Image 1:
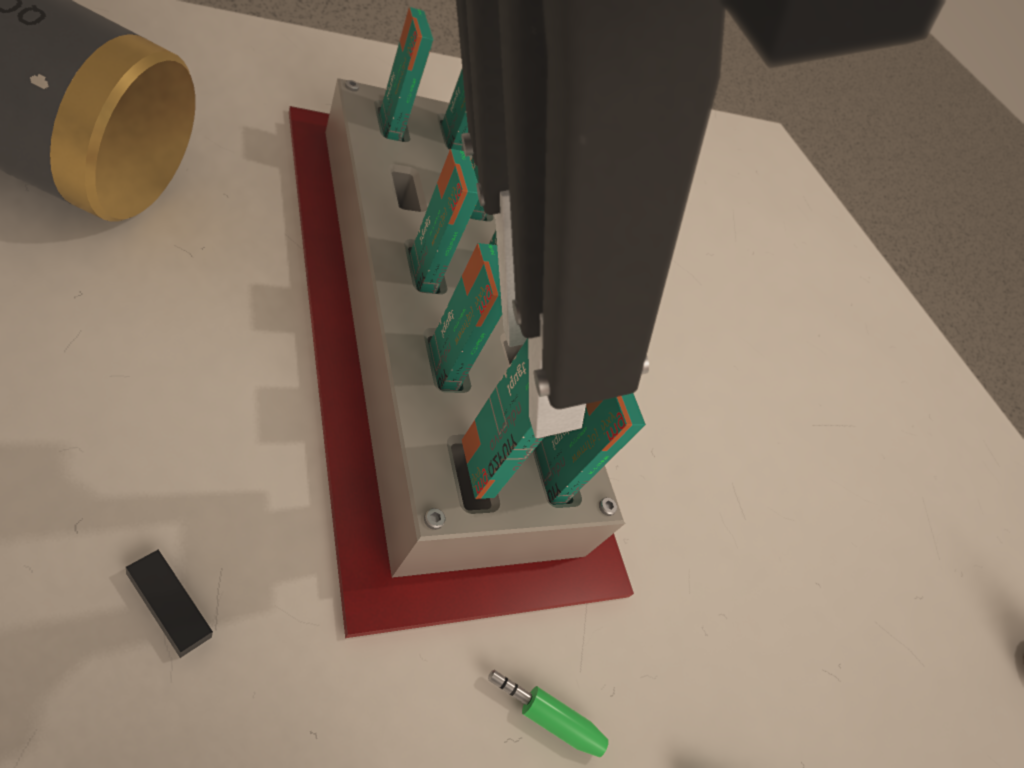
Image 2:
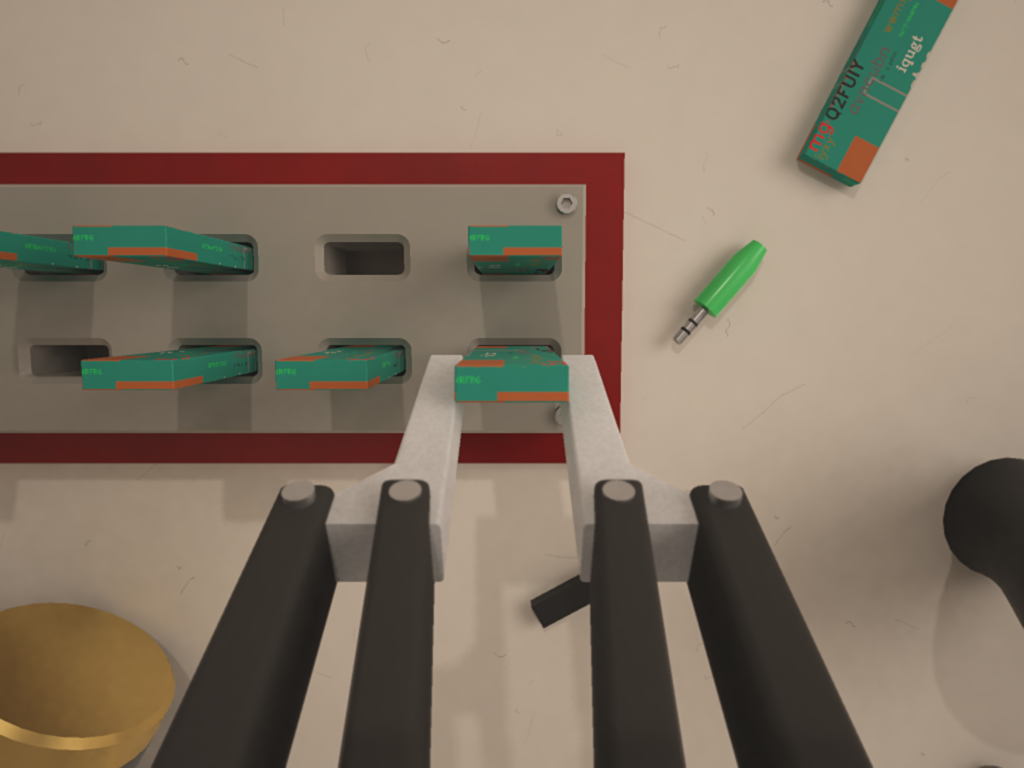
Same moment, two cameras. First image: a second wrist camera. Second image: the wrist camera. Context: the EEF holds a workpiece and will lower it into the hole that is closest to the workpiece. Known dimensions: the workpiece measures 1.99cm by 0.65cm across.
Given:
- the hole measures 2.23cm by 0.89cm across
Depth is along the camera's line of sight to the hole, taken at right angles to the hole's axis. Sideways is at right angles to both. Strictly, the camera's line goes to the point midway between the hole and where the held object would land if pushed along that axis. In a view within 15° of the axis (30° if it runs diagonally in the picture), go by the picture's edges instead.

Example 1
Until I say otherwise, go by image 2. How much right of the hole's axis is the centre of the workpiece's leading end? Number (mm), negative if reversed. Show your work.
Leading end at (512, 357), hole at (514, 361)
Gap along the axis ≈ 1.6 mm
Pushed straight in, it lands at (512, 357)
Its miss has a component of 2.0 px left
Scale that way ≈ 3.57 px/mm
Offset = 2.0 / 3.57 = 0.6 mm
Final answer: -0.6

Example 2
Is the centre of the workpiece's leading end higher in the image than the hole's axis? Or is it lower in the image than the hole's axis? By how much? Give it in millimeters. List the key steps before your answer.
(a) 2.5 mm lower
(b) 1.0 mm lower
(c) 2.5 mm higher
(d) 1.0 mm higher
Leading end at (512, 357), hole at (514, 361)
Gap along the axis ≈ 1.6 mm
Pushed straight in, it lands at (512, 357)
Its miss has a component of 3.7 px up in the image
Scale that way ≈ 3.57 px/mm
Offset = 3.7 / 3.57 = 1.0 mm
Final answer: d
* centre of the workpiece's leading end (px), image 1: (477, 468)
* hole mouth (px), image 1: (473, 472)
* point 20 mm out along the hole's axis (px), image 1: (497, 439)
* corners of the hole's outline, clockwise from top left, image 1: (452, 440), (479, 440), (494, 506), (466, 507)
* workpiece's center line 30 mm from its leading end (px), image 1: (516, 415)
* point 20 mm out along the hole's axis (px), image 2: (514, 366)
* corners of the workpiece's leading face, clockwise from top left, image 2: (476, 346), (548, 346), (548, 369), (476, 369)
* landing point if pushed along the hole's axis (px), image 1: (475, 470)

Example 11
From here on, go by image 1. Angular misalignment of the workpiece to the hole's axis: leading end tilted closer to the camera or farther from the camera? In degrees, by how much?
0 deg
